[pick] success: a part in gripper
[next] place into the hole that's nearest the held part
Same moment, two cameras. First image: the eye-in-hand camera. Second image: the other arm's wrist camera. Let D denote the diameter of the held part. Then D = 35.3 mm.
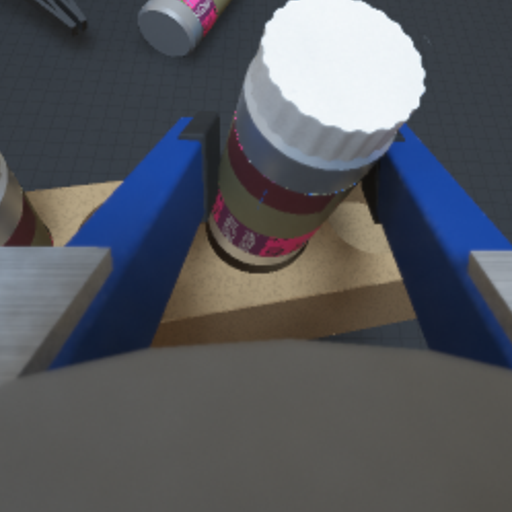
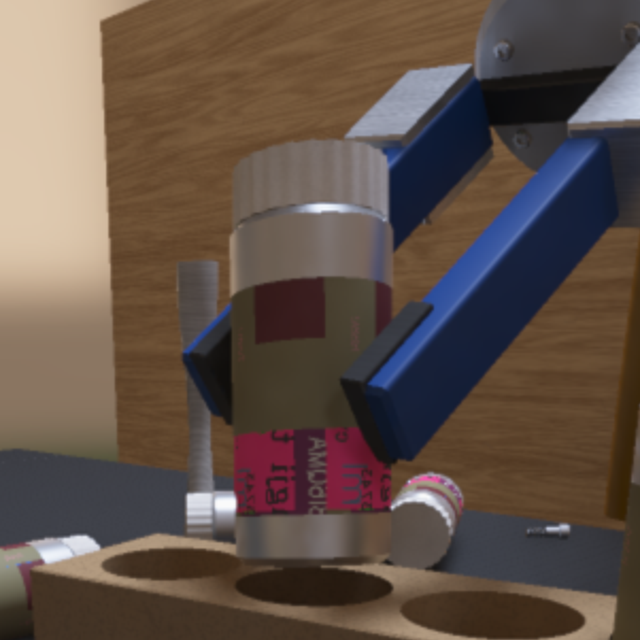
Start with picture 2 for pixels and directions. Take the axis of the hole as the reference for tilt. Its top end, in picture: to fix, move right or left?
right

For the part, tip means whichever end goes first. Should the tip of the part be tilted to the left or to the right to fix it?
The tip should be tilted to the left.

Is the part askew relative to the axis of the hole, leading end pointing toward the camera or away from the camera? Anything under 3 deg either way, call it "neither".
toward
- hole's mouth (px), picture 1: (259, 222)
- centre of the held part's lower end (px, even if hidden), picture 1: (260, 214)
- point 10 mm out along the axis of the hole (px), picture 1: (260, 208)
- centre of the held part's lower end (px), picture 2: (312, 563)
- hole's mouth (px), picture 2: (313, 585)
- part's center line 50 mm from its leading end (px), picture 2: (310, 338)
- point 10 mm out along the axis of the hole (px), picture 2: (314, 542)
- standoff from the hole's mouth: 5 mm
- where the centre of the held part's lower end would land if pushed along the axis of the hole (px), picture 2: (312, 585)
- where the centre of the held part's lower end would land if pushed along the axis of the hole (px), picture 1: (259, 222)
